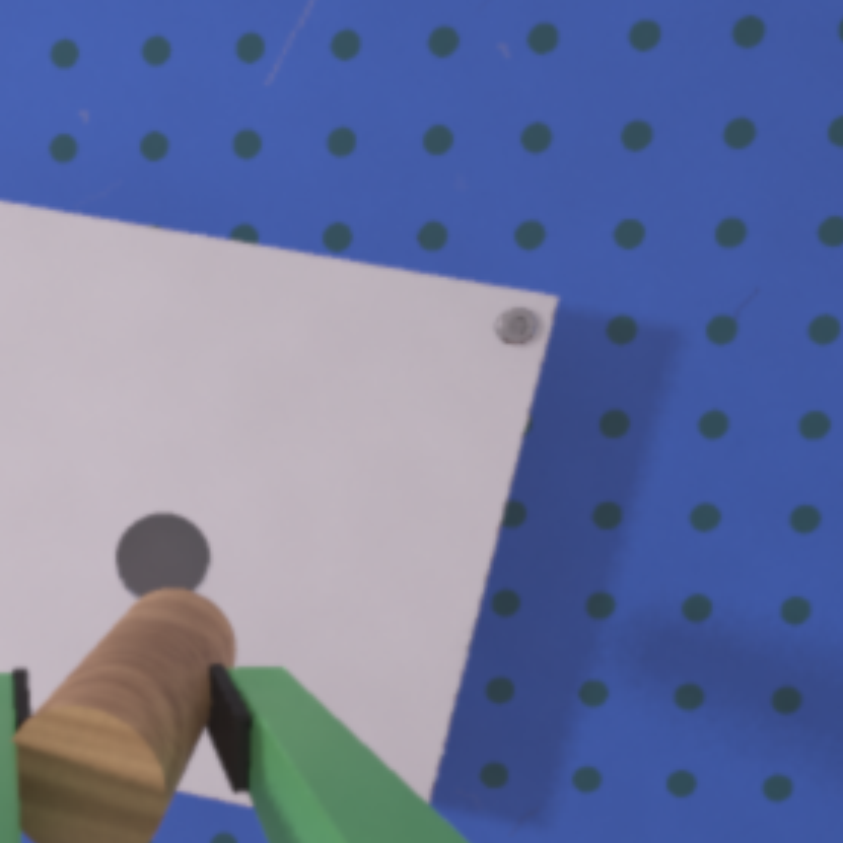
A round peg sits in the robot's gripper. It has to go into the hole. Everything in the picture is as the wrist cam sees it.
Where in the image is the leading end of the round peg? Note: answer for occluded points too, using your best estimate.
(176, 646)
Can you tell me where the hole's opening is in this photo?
(162, 560)
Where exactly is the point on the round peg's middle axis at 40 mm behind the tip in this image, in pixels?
(97, 764)
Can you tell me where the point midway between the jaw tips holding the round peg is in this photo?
(117, 700)
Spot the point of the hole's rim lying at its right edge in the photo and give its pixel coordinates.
(211, 561)
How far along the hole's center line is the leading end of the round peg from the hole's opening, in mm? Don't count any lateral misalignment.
Hard to tell from nearly end-on: probably 38 to 59 mm. A look from the side would settle it.
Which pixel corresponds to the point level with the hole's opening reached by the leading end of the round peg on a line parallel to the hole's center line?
(167, 578)
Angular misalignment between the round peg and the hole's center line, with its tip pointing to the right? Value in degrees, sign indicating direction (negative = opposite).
12
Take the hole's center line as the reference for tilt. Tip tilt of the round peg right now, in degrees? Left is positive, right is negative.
-12°
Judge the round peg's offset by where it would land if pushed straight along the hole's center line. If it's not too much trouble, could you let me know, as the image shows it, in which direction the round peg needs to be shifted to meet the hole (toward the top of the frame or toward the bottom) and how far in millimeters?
Toward the top of the frame, 3.0 mm
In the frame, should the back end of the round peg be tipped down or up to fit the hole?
up
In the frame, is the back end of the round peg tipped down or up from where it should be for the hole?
down
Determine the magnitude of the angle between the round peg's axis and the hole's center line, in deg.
12°
